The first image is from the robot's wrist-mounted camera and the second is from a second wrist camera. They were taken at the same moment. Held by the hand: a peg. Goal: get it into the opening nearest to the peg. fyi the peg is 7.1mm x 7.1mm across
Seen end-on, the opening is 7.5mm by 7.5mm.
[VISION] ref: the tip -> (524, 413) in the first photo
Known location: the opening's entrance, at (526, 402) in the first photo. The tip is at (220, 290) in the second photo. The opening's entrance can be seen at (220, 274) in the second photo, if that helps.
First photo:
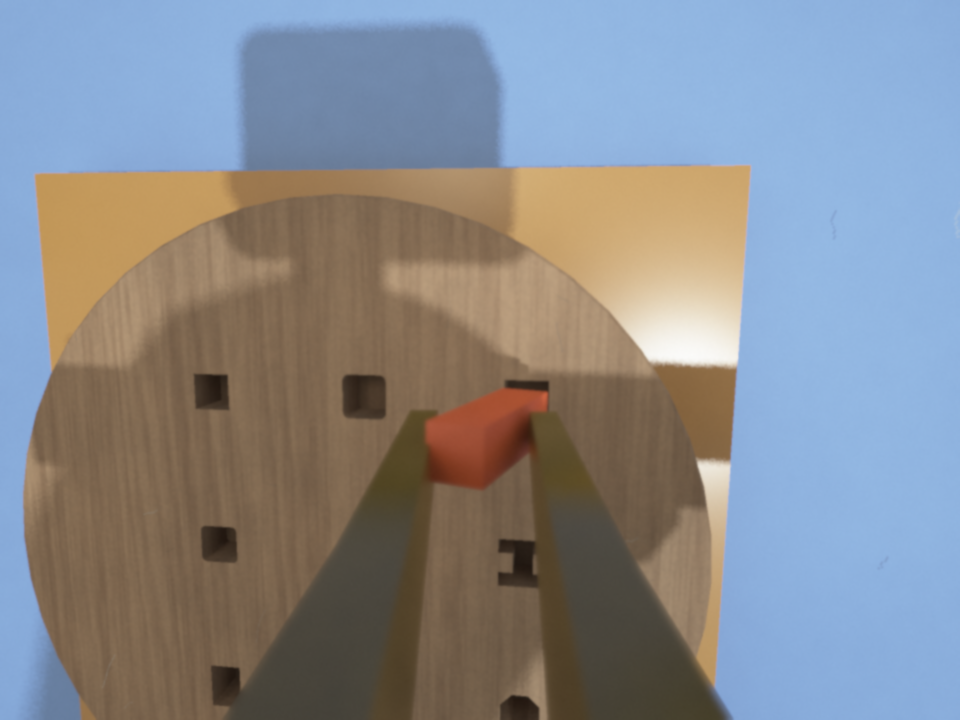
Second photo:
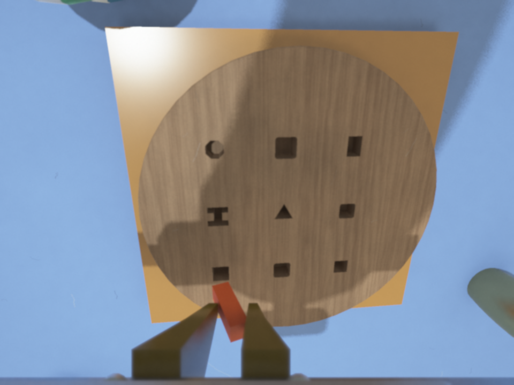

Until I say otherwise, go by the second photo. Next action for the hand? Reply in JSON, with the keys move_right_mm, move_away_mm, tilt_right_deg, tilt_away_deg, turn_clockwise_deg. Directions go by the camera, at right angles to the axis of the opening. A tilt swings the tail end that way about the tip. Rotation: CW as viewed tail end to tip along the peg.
{"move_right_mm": 0.0, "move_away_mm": -0.6, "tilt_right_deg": -17, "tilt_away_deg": 1, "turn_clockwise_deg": 0}
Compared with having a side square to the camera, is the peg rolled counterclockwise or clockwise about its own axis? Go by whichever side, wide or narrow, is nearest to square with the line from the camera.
Clockwise
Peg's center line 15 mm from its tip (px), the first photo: (486, 436)
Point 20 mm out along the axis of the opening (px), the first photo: (521, 432)
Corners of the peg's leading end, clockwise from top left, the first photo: (502, 388), (547, 391), (546, 438), (501, 433)
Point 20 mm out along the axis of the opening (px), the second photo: (220, 304)
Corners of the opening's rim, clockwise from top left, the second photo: (212, 267), (228, 266), (229, 280), (212, 281)
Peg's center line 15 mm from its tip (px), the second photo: (231, 314)
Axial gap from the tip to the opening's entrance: 10.8 mm
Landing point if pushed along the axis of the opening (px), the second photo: (220, 275)
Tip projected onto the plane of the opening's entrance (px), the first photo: (526, 399)
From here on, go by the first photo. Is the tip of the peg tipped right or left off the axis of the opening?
Right
